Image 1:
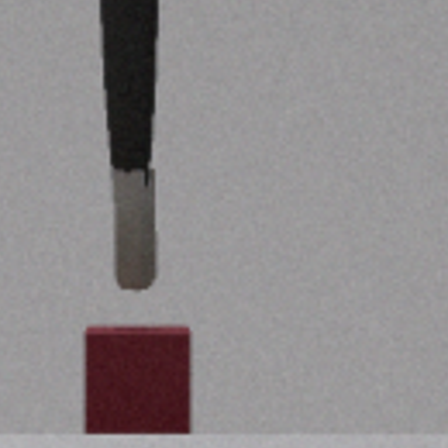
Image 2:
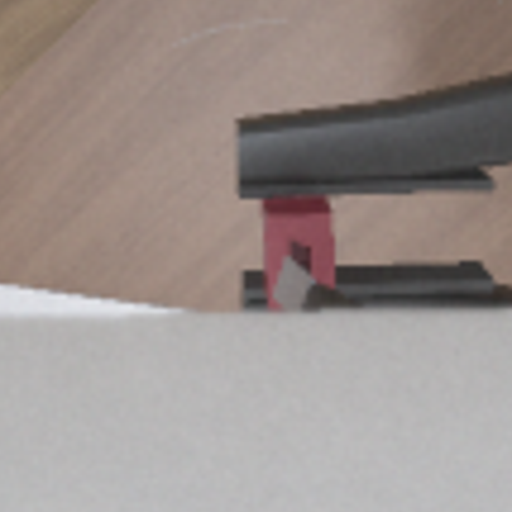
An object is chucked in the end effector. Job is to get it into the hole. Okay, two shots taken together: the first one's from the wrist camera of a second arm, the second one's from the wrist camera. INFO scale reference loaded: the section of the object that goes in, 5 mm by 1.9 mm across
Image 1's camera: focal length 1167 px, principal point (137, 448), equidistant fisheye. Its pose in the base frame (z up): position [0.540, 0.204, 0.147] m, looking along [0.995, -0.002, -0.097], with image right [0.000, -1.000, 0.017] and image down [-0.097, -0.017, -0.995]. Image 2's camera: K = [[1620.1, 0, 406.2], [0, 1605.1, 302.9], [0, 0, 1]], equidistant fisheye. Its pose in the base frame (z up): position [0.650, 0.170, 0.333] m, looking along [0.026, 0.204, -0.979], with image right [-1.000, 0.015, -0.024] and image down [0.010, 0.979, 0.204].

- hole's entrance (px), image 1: (137, 330)
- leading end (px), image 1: (131, 288)
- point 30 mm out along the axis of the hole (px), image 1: (137, 54)
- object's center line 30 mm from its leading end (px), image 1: (129, 14)
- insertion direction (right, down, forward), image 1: [0.00, 0.98, 0.22]
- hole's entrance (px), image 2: (300, 262)
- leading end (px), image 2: (285, 276)
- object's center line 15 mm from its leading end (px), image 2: (316, 304)
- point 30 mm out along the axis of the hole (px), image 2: (312, 320)
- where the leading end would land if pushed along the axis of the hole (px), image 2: (283, 268)
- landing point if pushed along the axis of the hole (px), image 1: (131, 328)
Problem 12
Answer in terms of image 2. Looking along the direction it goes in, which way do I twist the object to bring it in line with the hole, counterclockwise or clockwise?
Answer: Twist it 21° counterclockwise.
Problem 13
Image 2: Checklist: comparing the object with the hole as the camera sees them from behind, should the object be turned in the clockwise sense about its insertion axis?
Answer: No
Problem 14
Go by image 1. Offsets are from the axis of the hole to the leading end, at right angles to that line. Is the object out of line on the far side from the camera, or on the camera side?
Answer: On the far side from the camera, 2 mm.
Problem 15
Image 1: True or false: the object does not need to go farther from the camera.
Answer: True
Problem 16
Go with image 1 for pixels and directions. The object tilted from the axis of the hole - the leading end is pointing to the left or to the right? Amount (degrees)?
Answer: right, 1 deg
